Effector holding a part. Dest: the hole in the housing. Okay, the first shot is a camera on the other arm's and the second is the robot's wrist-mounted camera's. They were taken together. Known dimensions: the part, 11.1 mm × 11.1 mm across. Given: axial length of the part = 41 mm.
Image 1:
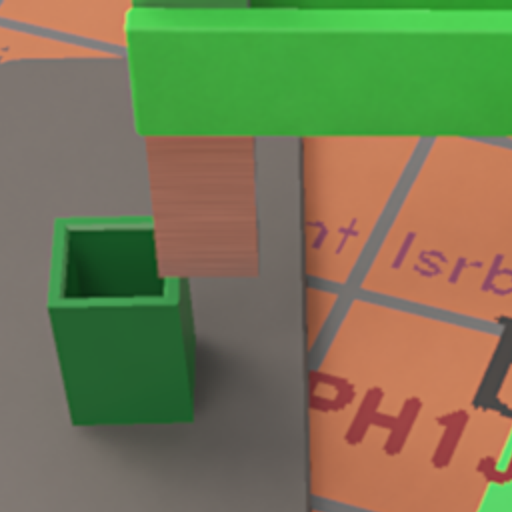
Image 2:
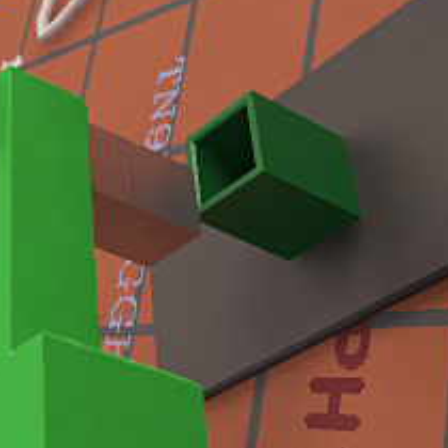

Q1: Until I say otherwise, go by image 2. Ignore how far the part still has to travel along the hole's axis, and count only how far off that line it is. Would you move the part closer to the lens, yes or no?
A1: No
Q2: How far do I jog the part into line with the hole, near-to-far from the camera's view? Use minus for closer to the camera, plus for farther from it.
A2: +5 mm
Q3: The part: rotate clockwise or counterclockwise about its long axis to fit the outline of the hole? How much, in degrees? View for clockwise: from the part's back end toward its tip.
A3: 0°
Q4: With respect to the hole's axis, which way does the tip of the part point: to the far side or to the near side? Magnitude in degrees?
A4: far side, 1°
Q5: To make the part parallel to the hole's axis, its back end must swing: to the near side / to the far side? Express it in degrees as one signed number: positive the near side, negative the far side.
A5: -1
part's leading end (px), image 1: (209, 242)
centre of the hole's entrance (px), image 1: (115, 260)
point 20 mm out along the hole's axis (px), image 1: (93, 122)
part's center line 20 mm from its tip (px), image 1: (199, 96)
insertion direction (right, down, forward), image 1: [-0.02, 0.56, 0.83]
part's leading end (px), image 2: (170, 218)
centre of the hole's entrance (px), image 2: (221, 153)
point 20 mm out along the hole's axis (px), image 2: (117, 103)
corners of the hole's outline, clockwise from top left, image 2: (192, 142), (244, 104), (253, 166), (198, 203)
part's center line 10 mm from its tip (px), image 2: (117, 195)
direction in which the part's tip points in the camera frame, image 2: [0.82, 0.36, 0.45]
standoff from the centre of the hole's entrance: 7 mm
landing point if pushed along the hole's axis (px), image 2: (206, 234)
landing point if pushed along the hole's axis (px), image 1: (214, 287)
